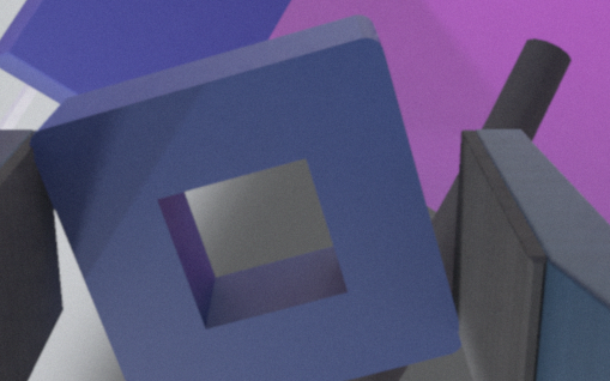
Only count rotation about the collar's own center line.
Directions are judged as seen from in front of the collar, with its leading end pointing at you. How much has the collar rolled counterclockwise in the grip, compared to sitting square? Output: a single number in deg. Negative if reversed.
-16

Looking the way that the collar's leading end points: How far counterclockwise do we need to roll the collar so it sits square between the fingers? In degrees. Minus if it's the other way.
-16

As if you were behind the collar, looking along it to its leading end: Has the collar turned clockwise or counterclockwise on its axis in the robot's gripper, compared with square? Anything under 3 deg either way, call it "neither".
counterclockwise
